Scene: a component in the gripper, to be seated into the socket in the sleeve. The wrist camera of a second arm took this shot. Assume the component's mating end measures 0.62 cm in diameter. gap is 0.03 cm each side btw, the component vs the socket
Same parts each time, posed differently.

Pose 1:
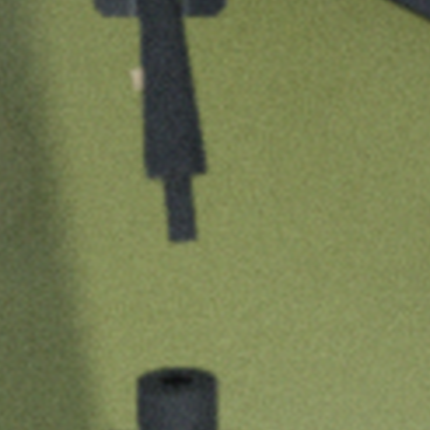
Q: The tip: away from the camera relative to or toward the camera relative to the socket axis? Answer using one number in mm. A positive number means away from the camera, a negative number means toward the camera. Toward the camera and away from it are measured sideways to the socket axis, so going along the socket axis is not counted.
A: 4.0
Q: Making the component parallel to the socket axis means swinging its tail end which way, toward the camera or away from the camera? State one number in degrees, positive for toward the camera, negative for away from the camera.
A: 13
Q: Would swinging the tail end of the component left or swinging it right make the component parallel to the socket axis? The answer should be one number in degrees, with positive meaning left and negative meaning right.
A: -5
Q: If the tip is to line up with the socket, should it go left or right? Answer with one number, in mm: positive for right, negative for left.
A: -1.9
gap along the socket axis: 29.2 mm

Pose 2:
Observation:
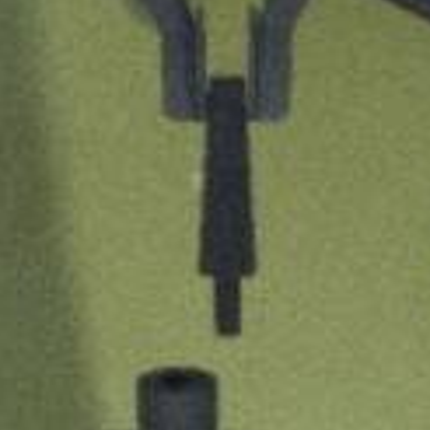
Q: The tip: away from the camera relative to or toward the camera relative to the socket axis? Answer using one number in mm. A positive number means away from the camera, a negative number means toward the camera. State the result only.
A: 14.1
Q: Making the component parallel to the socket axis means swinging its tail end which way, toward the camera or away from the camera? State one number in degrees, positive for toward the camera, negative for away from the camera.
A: 2
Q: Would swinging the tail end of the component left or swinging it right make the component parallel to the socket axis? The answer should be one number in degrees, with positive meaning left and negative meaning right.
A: 0
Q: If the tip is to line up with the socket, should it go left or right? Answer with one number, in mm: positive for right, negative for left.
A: -11.3
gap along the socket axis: 5.8 mm
